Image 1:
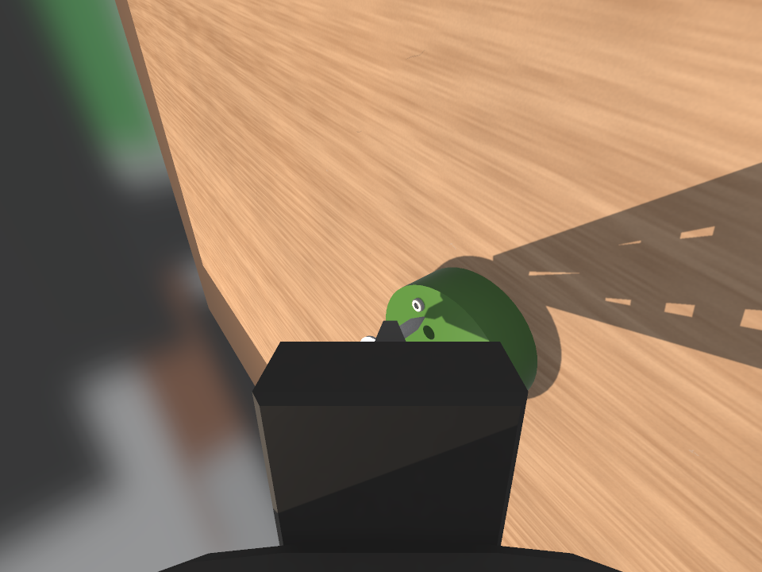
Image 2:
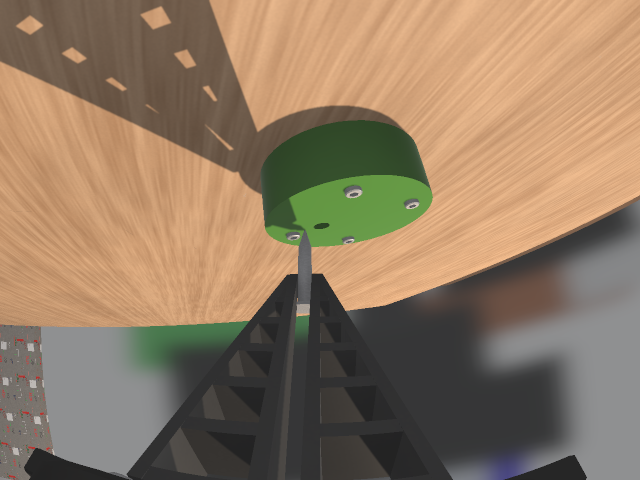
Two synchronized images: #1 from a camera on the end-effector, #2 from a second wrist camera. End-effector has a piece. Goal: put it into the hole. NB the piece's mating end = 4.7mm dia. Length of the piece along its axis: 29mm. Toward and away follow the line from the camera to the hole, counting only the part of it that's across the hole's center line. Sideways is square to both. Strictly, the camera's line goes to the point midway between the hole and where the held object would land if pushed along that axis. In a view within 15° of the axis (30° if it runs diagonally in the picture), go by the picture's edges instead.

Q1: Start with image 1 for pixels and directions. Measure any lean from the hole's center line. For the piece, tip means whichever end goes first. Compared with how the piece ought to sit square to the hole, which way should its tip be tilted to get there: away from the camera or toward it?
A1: Toward it
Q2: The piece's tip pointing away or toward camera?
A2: away
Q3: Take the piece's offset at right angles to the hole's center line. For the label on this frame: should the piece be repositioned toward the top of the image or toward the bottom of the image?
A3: Bottom
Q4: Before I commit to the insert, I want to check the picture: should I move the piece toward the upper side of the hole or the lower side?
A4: Move it toward the lower side in the picture.
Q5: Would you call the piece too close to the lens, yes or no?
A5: Yes
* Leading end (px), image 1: [424, 317]
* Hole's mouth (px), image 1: [428, 332]
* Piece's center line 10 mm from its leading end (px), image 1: [408, 327]
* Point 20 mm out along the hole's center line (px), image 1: [388, 358]
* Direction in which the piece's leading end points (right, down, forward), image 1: [0.62, -0.28, 0.73]
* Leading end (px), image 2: [305, 230]
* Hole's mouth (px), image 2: [321, 226]
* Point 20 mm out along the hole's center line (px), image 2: [330, 280]
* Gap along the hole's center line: 0.2 mm
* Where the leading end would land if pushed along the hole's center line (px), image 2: [304, 230]
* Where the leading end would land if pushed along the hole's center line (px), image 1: [424, 317]
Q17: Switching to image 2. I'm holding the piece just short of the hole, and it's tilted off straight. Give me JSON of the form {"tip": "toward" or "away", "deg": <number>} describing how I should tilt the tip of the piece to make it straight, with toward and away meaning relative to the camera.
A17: {"tip": "toward", "deg": 11.7}
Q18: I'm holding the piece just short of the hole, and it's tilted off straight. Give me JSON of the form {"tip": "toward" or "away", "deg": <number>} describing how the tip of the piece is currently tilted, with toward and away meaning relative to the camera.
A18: {"tip": "away", "deg": 11.7}
